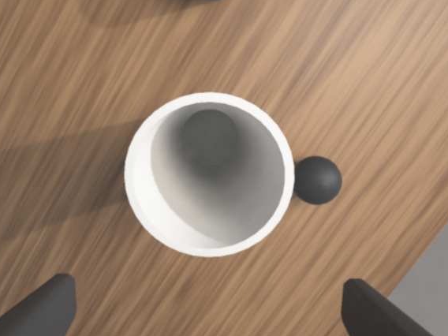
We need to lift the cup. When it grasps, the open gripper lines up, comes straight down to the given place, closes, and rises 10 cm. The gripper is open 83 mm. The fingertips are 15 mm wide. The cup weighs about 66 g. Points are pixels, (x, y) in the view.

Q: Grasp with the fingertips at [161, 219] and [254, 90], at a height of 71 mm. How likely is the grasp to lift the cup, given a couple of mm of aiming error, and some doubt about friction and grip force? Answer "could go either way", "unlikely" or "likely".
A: likely
